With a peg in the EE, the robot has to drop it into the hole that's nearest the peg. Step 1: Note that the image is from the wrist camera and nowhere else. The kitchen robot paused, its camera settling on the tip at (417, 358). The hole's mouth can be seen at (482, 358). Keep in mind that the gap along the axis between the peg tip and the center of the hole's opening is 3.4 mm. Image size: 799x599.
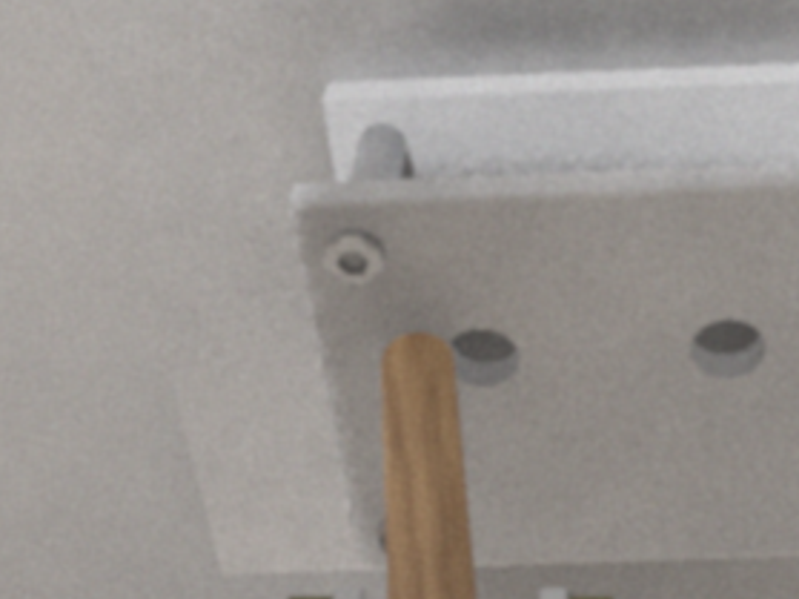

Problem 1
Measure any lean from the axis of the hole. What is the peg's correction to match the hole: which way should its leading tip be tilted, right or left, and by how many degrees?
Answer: Right, 8 degrees

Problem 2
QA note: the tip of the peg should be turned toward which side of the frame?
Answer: Right

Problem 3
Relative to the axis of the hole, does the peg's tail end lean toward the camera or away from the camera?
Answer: Toward

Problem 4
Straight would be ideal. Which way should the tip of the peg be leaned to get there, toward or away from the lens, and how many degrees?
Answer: Toward the lens, 4°

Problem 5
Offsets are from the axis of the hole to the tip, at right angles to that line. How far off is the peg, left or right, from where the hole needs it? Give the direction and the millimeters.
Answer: 6.1 mm left

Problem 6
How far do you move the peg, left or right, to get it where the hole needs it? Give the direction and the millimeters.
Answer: 6.1 mm right

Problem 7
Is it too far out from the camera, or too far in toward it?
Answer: Too far in toward the camera, 1.6 mm.

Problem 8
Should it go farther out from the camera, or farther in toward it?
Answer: Farther out from the camera, 1.6 mm.
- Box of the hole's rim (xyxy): [445, 329, 519, 387]
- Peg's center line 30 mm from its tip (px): (431, 585)
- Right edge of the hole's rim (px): (519, 363)
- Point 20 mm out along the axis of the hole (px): (464, 505)
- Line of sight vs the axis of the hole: 40 degrees
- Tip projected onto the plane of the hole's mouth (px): (421, 336)
